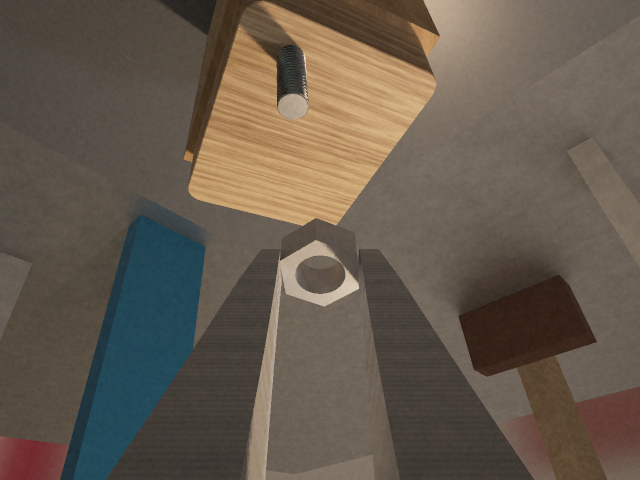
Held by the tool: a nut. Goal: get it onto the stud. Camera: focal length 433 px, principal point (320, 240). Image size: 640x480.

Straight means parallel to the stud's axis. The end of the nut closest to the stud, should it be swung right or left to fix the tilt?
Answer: It should be swung left.
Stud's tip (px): (293, 107)
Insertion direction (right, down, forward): [-0.06, -0.79, 0.61]
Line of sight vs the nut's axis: 37.5 degrees
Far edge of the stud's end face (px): (294, 120)
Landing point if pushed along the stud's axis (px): (308, 106)
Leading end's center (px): (320, 250)

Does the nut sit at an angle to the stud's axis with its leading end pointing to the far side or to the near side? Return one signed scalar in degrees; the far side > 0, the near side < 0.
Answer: +16.0

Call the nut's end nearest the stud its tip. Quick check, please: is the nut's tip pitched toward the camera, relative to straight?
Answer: No

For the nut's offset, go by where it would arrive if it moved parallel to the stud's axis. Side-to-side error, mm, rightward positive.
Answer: 3.9 mm

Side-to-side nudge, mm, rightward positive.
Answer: -3.9 mm
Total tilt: 16.3 degrees
